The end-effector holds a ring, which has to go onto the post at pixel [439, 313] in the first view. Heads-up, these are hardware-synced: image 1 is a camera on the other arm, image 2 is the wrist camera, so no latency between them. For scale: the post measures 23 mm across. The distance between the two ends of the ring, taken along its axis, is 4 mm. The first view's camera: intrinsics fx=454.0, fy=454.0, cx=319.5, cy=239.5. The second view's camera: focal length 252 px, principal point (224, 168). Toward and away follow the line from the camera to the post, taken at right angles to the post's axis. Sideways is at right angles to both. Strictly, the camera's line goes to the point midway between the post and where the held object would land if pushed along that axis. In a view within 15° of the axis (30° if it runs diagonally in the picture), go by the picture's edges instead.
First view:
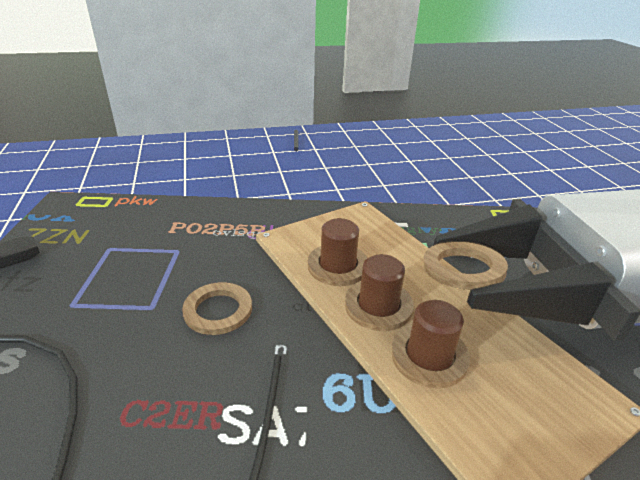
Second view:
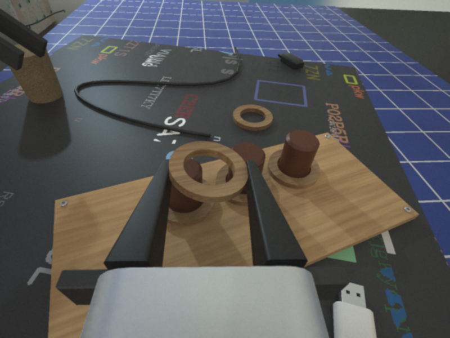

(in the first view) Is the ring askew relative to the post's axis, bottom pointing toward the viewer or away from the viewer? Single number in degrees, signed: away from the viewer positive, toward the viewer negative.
-6.1

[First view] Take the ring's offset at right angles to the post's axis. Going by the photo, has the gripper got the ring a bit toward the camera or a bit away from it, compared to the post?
A bit away from the camera, 21.4 mm.

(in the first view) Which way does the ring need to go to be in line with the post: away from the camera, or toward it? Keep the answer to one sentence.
It needs to go toward the camera.

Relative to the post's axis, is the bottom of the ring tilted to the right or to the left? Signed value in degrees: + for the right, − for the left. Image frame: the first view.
6.3
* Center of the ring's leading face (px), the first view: (463, 268)
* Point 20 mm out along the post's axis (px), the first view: (447, 281)
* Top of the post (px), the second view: (182, 168)
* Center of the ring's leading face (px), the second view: (208, 172)
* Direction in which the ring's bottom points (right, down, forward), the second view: [-0.20, 0.72, 0.67]
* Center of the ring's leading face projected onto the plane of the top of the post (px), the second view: (208, 190)
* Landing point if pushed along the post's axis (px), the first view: (457, 289)

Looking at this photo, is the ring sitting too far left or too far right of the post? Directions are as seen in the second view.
It's sitting too far right.

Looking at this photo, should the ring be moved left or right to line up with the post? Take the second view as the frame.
It should be moved left.
